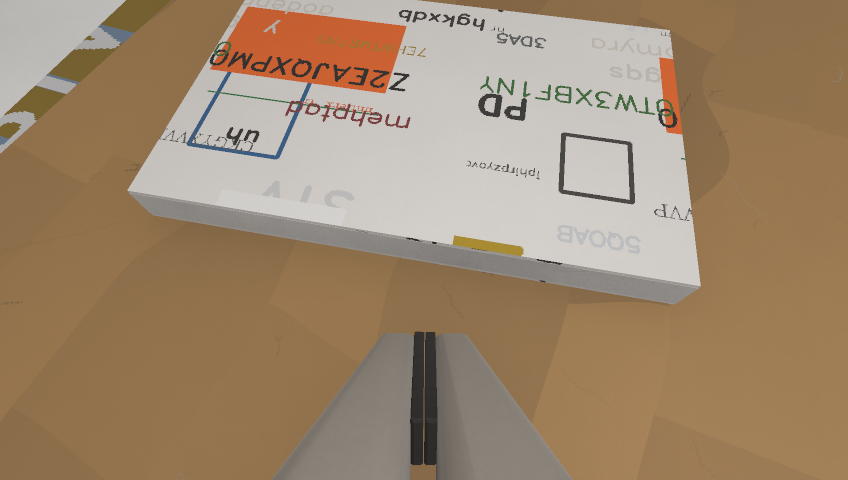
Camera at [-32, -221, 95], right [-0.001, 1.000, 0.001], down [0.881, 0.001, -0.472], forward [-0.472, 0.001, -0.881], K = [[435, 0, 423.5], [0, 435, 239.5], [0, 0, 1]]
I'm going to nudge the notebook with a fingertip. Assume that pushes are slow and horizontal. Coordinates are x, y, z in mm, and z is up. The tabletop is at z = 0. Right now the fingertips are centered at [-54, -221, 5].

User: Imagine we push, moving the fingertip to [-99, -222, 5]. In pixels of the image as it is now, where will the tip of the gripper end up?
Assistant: [419, 175]

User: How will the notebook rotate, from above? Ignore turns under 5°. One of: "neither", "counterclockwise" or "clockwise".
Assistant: neither

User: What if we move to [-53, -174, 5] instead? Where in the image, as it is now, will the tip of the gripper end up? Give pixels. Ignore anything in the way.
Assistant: [648, 357]

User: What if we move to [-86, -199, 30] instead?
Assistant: [537, 151]

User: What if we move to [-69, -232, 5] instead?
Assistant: [371, 283]

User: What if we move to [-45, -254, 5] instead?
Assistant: [256, 395]
